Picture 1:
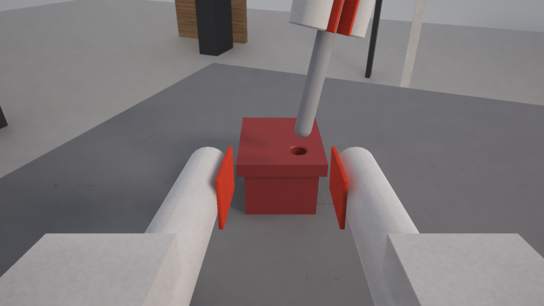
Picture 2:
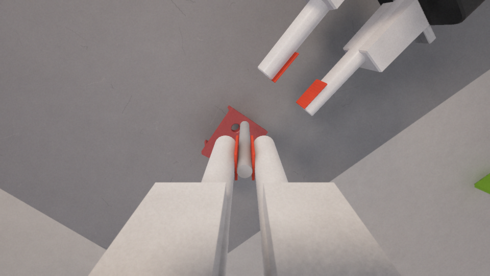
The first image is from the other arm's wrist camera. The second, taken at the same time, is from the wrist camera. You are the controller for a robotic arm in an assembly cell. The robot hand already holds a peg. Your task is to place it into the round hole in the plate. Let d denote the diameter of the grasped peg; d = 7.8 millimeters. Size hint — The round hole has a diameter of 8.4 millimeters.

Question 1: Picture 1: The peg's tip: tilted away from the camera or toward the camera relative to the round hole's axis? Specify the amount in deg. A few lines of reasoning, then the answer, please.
Tip at (301, 136)
30 mm back along its center line: (316, 72)
If it were straight, that would be at (304, 73)
The difference has a component of 3.6 px away from the camera
At about 0.73 px/mm, that's 3.6 / 0.73 = 4.9 mm
Its back end leans asin(4.9 / 30) = 9° that way, so its tip points toward the camera
Final answer: Toward, 9 deg
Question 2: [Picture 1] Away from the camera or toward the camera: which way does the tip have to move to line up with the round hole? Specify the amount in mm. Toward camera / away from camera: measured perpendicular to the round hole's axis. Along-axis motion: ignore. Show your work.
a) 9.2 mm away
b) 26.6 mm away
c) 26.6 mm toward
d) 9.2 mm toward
Picture 1: tip at (301, 136), round hole at (298, 150)
Picture 2: tip at (244, 124), round hole at (235, 128)
Let g be the gap along the axis, d the offset away from picture 1's camera, and s the offset to the right in picture 1
s ≈ 1.1 mm
In picture 1 it looks 6.3 mm out along the axis: 0.87 g + 0.5 d = 6.3
In picture 2 it looks 8.4 mm across the axis (right is positive): -0.95 d - 0.32 s = 8.4
Solving: g = 12.5 mm, d = -9.2 mm
Final answer: a
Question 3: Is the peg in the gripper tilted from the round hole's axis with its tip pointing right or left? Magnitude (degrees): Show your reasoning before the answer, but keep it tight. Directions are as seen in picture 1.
Tip at (301, 136)
30 mm back along its center line: (316, 72)
If it were straight, that would be at (304, 73)
The difference has a component of 12.2 px right
At about 2.35 px/mm, that's 12.2 / 2.35 = 5.2 mm
Its back end leans asin(5.2 / 30) = 10° that way, so its tip points left
Final answer: Left, 10 deg
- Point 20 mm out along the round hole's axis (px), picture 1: (300, 113)
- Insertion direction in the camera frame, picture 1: [-0.02, 0.87, 0.50]
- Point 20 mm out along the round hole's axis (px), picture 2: (240, 135)
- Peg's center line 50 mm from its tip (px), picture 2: (244, 149)
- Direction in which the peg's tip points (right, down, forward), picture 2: [0.00, -0.37, 0.93]
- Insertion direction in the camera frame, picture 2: [-0.24, -0.35, 0.90]
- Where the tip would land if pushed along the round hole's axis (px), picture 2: (241, 120)
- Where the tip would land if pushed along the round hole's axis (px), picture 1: (299, 159)
